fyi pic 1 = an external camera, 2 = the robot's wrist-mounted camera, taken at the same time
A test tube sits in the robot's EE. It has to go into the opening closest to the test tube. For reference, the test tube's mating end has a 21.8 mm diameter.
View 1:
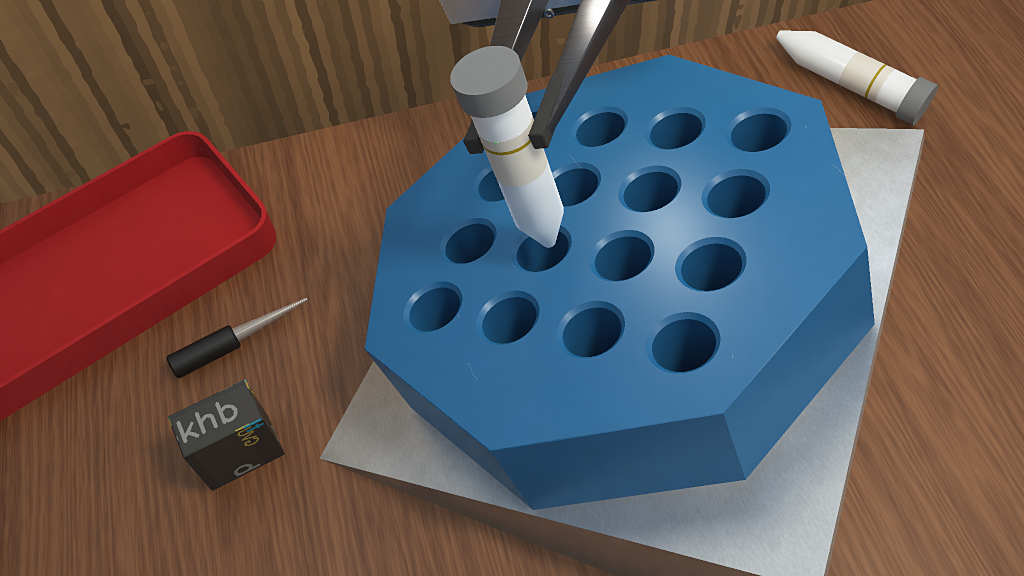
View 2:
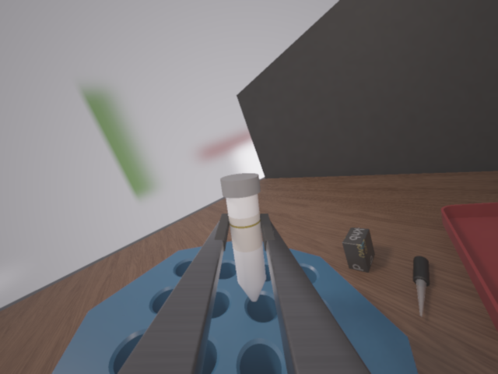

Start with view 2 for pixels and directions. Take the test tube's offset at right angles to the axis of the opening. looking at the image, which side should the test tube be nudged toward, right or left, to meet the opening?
right
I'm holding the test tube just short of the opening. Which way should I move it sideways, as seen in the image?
Right.
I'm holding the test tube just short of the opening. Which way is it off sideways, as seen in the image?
Left.
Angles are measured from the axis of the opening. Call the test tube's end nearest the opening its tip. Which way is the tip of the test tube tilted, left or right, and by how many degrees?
Right, 5 degrees
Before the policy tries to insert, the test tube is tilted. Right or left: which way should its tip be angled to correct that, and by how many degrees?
Left, 5 degrees
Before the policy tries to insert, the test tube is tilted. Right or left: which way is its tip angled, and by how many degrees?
Right, 5 degrees
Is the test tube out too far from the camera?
Yes
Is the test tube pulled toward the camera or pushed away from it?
pushed
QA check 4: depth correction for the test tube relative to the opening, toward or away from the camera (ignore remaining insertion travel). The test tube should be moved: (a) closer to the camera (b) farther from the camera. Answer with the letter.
a
